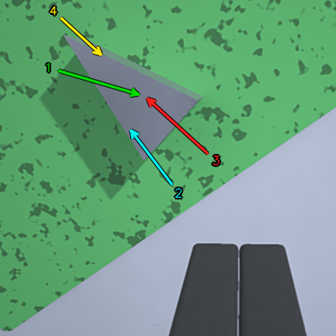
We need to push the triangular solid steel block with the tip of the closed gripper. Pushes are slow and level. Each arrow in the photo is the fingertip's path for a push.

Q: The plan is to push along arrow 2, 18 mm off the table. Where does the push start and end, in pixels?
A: From (171, 183) to (131, 130)

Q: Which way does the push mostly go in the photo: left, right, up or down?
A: up

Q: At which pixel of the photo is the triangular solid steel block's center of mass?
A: (143, 98)

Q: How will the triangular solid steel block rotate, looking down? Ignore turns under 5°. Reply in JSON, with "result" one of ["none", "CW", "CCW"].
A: {"result": "CW"}
